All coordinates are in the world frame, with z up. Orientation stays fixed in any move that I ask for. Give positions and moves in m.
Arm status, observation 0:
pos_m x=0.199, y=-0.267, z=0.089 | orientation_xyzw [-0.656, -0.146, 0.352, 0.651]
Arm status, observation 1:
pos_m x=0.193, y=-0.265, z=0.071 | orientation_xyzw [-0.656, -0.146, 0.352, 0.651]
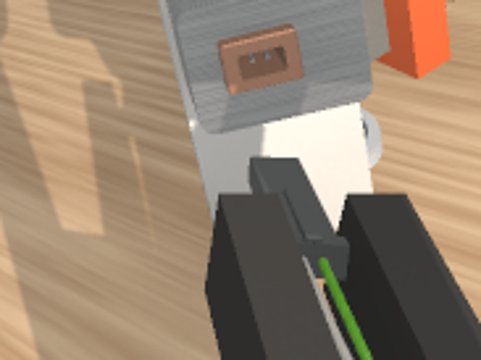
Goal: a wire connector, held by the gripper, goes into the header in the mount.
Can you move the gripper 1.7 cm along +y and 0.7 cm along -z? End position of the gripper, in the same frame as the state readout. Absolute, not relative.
x=0.193, y=-0.248, z=0.064
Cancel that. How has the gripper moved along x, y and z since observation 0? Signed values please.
x=-0.006, y=0.002, z=-0.018
